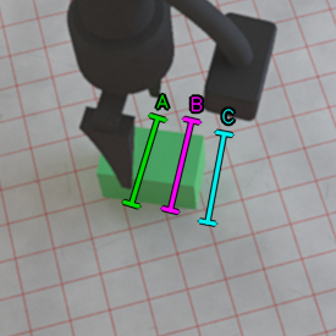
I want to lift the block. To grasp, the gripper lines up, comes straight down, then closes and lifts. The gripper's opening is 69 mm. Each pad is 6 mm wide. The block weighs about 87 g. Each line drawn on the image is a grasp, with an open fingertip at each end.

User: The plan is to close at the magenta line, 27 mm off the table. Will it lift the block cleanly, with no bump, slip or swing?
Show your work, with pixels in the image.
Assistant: Open fingertips: (170, 210) and (191, 120)
Way in: clear.
The fingers overlap it by 11 mm from their tips.
Width at the pads: 38 mm
Once gripped, the pads press on it head-on.
Weight: about 87 g
Center of mass: (152, 166), 20 mm horizontally from the middle of where it's gripped
The pads can hold that.
Answer: Yes
